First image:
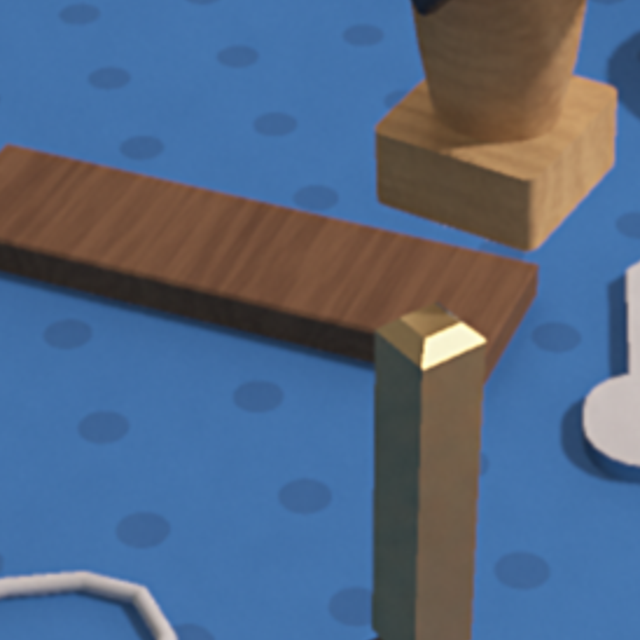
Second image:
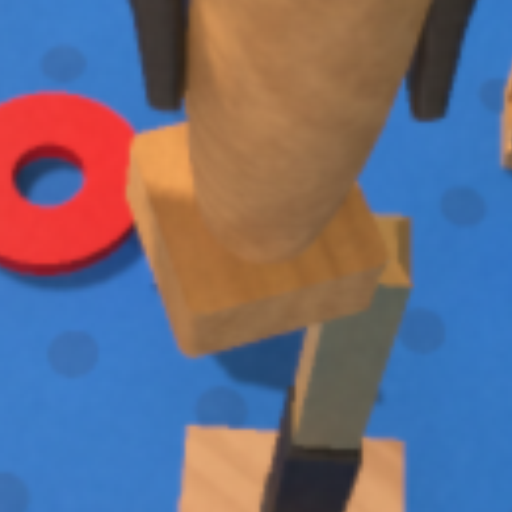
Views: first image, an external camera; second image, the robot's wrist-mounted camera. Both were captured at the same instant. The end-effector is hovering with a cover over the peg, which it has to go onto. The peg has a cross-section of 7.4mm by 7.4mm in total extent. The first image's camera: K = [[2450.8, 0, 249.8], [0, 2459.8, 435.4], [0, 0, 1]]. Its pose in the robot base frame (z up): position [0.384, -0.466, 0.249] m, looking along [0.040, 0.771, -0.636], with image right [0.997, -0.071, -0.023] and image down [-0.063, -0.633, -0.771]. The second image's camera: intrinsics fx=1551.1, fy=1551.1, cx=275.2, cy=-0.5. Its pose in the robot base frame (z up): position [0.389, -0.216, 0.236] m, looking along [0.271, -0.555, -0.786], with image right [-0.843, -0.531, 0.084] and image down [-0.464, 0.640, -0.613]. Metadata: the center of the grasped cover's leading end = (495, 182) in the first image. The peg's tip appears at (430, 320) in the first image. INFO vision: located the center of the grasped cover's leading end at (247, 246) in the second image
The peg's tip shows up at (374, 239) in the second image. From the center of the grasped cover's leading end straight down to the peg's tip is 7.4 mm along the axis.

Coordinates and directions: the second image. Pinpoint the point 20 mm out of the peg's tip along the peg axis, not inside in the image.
(407, 118)

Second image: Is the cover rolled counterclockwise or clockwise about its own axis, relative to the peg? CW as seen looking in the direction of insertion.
Counterclockwise

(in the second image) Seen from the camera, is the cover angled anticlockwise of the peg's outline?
Yes

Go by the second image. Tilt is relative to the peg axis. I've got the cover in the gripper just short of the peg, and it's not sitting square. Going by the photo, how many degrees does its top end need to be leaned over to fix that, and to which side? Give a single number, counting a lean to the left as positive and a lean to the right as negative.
2°

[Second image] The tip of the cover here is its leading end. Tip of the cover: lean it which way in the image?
Right

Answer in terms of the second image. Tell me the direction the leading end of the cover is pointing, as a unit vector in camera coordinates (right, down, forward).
[-0.13, 0.61, 0.78]

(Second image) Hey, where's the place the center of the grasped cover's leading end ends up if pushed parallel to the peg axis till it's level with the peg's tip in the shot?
(241, 287)

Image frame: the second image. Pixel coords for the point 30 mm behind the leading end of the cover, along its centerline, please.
(295, 40)

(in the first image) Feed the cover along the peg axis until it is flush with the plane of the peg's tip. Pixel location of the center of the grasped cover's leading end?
(492, 247)

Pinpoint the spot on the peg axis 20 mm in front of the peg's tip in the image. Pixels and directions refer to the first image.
(435, 137)

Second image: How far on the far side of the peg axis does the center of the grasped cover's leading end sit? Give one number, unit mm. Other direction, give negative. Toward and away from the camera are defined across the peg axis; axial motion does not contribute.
-8

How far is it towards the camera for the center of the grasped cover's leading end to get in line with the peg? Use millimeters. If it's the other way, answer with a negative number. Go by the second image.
-8

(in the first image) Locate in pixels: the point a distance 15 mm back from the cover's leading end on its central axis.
(496, 46)

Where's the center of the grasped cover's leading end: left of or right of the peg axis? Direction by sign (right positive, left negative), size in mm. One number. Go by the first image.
6

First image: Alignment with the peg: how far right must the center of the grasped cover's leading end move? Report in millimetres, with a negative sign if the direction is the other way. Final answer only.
-6

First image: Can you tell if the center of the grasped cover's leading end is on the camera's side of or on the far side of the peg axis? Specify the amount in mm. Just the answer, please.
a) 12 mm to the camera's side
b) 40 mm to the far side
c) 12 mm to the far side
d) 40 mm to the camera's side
c

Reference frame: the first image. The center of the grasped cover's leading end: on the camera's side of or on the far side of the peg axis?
Far side
